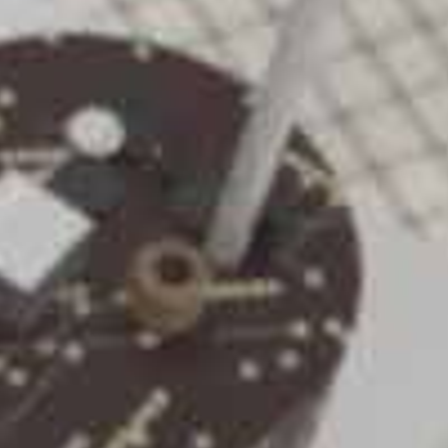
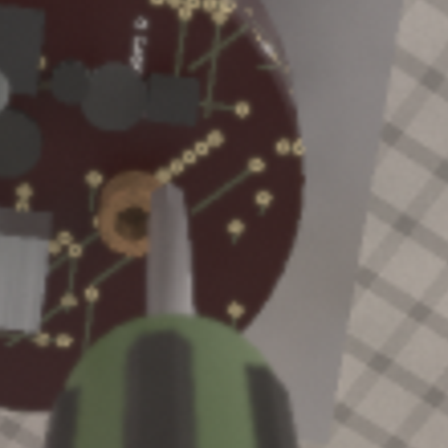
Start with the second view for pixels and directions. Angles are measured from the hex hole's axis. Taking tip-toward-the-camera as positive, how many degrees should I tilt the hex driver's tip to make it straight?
8 degrees
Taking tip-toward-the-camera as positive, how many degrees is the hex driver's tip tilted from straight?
-8 degrees
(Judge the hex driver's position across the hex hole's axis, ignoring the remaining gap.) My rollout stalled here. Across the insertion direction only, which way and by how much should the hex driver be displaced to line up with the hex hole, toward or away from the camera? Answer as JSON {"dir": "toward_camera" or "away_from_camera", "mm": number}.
{"dir": "away_from_camera", "mm": 3.6}
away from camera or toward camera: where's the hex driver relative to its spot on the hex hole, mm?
toward camera, 3.6 mm
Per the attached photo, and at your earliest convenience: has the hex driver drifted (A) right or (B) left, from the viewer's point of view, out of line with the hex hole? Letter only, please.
A
